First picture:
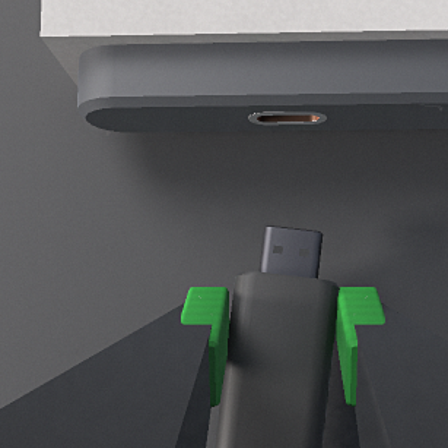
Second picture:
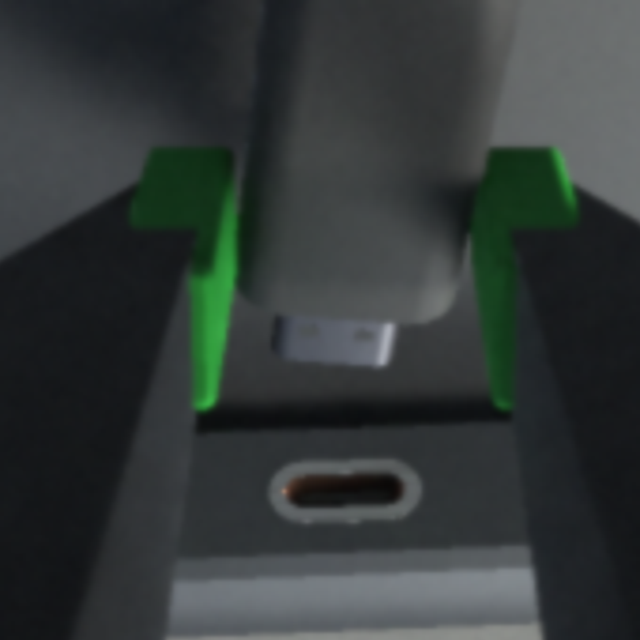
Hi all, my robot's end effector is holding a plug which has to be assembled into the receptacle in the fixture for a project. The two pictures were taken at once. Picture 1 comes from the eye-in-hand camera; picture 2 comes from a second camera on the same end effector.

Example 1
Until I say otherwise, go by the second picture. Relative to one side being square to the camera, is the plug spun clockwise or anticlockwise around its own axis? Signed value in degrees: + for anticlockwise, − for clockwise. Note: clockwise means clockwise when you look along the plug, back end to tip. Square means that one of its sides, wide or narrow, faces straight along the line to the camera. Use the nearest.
7
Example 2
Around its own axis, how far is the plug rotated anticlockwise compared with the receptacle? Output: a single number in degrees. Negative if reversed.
-3
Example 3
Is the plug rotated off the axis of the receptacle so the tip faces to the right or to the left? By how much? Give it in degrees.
left, 7 degrees
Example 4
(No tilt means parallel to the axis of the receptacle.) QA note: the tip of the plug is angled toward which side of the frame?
Left
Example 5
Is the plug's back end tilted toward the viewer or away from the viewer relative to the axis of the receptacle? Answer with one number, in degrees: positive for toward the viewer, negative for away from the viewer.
0
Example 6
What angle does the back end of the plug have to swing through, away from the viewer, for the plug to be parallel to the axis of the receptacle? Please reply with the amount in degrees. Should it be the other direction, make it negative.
0
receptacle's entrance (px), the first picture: (287, 118)
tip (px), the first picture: (293, 229)
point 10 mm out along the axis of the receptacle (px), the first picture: (287, 187)
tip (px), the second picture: (331, 351)
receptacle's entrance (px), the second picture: (345, 490)
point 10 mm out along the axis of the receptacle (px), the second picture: (345, 406)
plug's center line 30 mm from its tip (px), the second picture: (388, 14)
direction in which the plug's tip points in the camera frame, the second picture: [-0.12, 0.70, 0.71]
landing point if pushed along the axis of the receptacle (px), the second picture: (332, 491)
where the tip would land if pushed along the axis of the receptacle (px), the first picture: (293, 118)
